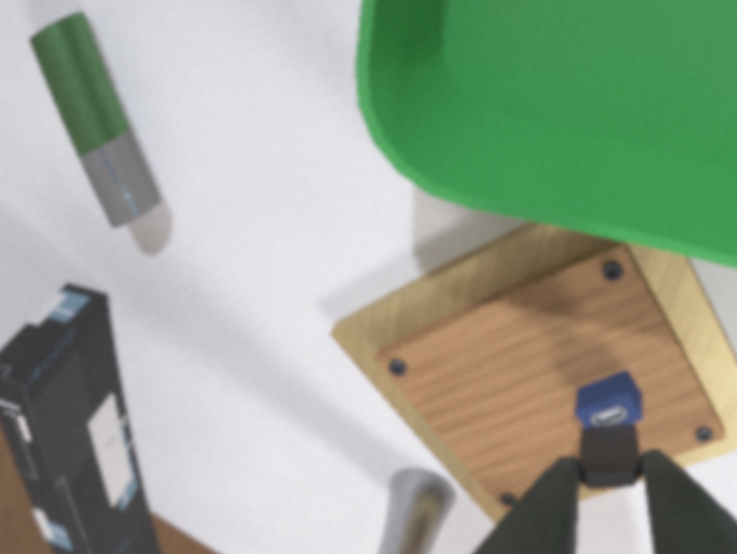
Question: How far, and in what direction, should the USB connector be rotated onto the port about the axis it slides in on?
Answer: 22 degrees counterclockwise
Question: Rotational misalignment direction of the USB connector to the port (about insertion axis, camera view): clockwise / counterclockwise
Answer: clockwise
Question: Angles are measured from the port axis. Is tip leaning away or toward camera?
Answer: away
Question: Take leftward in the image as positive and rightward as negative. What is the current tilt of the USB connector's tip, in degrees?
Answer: 2°
